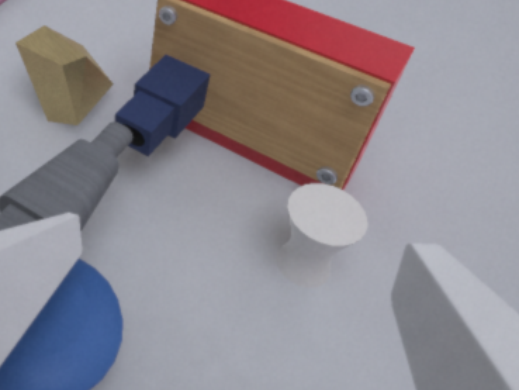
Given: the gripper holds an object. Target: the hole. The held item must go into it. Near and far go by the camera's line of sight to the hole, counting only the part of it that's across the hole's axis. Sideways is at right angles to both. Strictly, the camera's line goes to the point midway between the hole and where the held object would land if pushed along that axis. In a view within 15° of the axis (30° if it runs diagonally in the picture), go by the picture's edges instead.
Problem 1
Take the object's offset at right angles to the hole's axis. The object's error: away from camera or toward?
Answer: Toward the camera.
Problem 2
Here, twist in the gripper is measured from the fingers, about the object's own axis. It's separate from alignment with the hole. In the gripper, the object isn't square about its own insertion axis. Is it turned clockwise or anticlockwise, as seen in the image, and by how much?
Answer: clockwise, 23°
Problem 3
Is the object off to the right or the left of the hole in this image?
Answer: The left
